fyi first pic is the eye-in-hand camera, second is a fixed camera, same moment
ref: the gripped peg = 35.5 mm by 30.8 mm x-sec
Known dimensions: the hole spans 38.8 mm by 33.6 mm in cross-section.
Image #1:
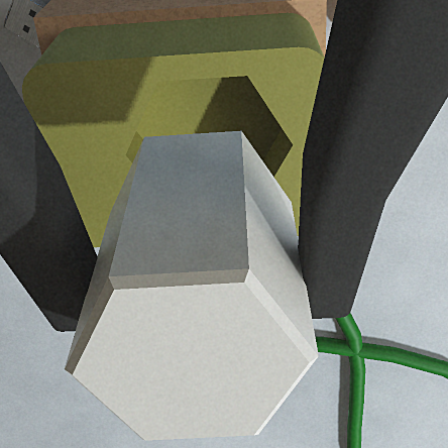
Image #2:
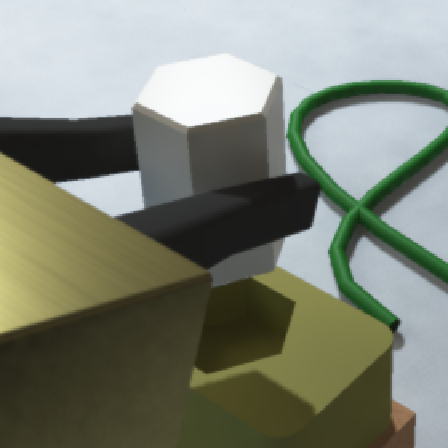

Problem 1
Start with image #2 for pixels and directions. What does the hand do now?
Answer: It's lined up and straight, so slide it straight in.
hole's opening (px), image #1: (208, 150)
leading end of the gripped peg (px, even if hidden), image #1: (200, 204)
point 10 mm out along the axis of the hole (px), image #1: (207, 169)
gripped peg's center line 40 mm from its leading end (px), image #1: (192, 339)
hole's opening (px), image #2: (226, 321)
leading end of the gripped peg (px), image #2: (221, 245)
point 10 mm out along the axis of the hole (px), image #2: (223, 292)
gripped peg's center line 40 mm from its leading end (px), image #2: (210, 110)
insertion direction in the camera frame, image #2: [-0.02, 0.86, 0.52]
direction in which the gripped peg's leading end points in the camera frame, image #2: [-0.01, 0.86, 0.51]
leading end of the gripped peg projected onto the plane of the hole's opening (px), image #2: (228, 323)
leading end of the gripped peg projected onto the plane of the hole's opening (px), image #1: (204, 149)
